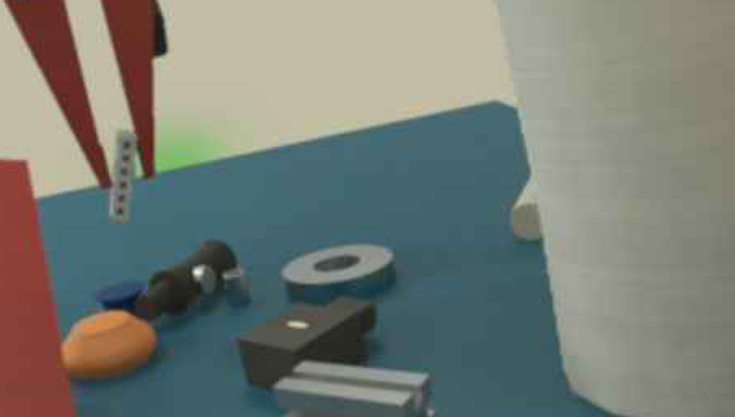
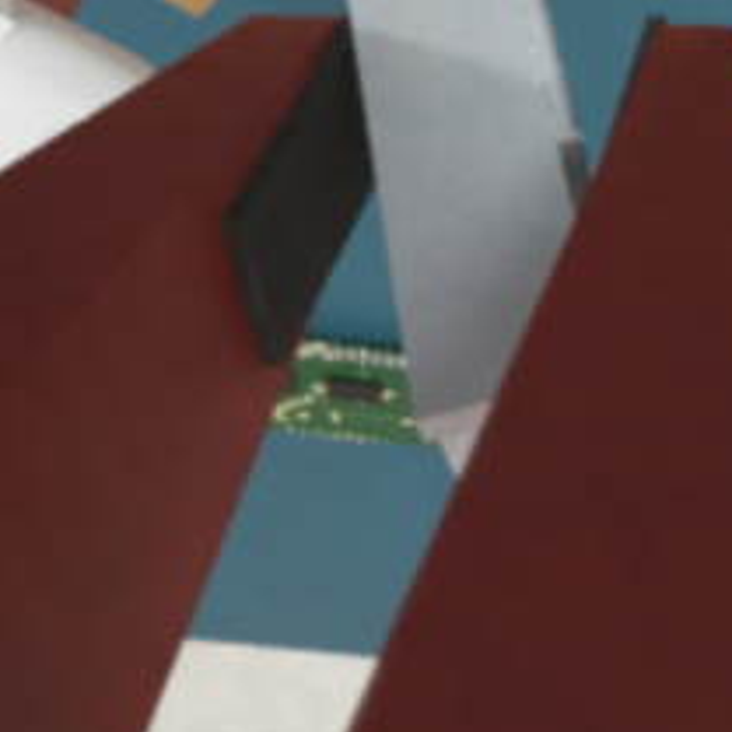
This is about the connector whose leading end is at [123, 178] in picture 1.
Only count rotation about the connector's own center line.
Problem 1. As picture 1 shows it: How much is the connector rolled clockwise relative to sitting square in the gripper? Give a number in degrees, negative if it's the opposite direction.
+19.9
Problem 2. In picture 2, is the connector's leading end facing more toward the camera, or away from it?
Away
